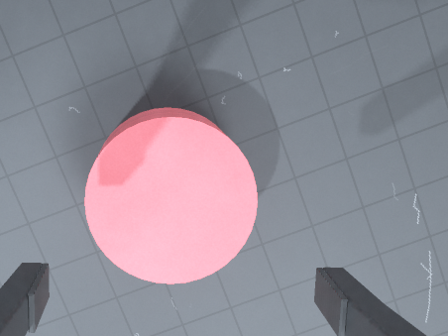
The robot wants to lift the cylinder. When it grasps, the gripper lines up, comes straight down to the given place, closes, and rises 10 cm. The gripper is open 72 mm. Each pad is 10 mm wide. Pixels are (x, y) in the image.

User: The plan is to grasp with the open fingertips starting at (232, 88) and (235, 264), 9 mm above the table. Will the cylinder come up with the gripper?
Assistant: No.
